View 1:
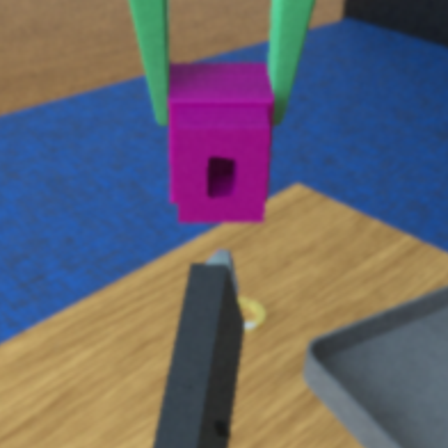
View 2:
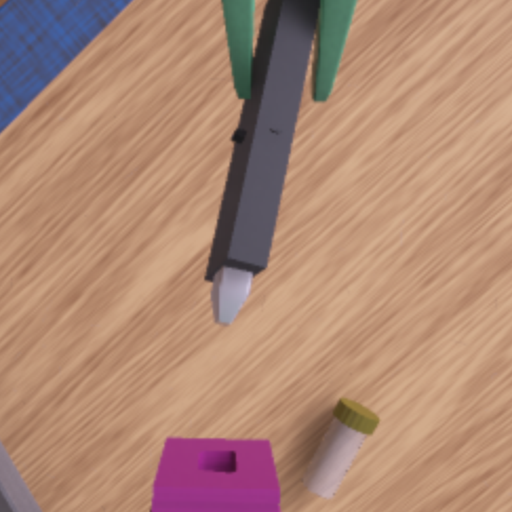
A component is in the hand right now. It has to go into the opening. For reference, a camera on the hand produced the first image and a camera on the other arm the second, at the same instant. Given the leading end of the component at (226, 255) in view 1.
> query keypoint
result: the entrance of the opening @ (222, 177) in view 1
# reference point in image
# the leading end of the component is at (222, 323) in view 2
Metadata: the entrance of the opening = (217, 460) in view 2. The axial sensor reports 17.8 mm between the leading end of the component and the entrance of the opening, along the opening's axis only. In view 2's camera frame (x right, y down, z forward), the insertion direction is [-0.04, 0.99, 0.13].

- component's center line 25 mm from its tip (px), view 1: (198, 419)
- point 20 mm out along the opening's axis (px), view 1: (227, 251)
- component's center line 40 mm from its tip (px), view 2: (280, 53)
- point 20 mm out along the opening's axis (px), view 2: (222, 309)
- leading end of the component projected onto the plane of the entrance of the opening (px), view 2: (218, 454)
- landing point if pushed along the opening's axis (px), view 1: (221, 190)

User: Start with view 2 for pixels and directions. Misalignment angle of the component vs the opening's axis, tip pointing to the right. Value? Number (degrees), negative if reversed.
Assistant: -10

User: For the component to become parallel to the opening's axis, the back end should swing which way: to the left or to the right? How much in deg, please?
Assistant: left, 10°

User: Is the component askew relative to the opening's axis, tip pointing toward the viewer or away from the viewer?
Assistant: toward

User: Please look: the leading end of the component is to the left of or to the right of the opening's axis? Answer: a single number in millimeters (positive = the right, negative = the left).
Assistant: 0

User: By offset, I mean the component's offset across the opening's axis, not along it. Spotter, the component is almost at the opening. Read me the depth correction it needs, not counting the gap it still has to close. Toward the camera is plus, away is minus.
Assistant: +2 mm

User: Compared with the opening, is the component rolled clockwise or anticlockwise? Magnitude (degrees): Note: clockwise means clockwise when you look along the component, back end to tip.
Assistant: anticlockwise, 11°

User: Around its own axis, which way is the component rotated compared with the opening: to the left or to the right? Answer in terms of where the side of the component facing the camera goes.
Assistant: right
